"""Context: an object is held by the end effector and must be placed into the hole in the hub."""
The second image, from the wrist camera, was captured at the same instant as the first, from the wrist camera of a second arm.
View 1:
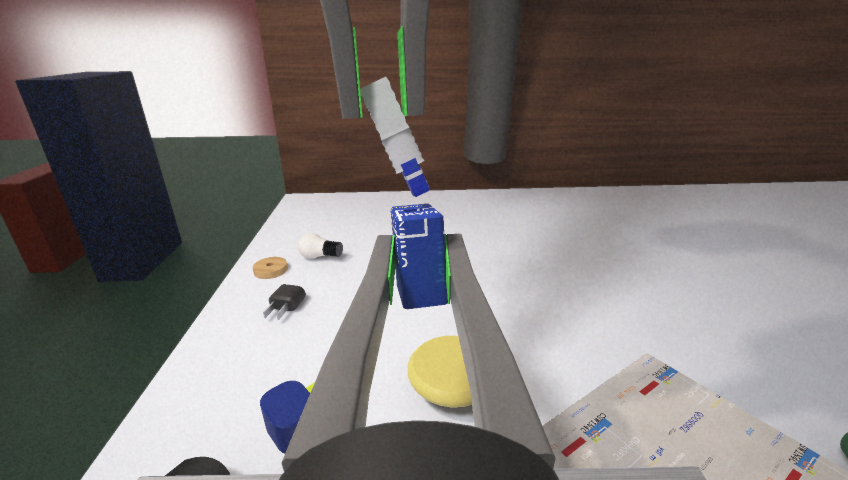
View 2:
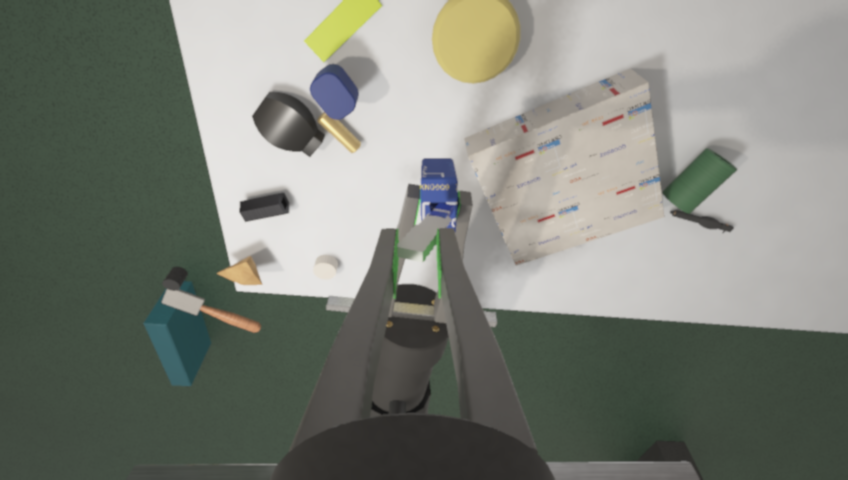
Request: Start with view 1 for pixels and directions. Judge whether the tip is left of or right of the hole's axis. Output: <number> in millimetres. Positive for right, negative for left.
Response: +4.0
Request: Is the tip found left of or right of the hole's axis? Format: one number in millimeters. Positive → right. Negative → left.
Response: +4.0
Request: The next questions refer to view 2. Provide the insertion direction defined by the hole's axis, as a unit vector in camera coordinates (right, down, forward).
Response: [0.00, -0.43, 0.90]
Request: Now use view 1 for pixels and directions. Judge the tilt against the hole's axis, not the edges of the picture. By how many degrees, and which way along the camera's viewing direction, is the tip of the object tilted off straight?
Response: 6° away from the camera
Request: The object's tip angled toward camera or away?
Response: away
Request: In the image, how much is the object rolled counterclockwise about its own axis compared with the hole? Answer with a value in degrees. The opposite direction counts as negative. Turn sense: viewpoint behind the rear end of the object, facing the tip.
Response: -1
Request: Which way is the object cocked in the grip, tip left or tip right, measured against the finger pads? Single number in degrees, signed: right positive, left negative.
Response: +22
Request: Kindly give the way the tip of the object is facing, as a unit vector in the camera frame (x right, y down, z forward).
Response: [0.40, 0.86, 0.32]
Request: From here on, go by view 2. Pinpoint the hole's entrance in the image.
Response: (437, 207)
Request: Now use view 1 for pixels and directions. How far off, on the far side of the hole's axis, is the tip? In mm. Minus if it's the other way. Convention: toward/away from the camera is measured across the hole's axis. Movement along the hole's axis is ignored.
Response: +3.1
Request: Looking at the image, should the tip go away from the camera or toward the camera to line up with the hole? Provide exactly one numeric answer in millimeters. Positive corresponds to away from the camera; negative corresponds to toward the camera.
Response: -3.1
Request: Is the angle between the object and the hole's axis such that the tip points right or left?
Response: right
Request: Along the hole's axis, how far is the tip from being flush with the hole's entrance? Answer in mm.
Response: 6.9 mm
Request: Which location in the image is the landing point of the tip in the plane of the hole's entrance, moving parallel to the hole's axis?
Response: (422, 208)
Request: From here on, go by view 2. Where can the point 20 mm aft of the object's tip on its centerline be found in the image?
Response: (433, 224)
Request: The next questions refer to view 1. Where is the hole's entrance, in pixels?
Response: (413, 210)
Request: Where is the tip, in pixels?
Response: (421, 192)
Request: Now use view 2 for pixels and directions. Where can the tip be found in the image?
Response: (446, 207)
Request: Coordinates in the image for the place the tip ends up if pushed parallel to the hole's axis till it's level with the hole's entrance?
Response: (446, 203)
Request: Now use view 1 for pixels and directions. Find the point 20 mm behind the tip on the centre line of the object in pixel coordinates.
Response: (402, 150)
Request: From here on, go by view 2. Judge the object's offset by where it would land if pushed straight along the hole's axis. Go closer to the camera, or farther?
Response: Farther.
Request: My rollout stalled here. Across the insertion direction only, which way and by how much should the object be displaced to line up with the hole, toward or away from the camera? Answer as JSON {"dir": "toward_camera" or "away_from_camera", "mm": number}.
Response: {"dir": "away_from_camera", "mm": 2.1}
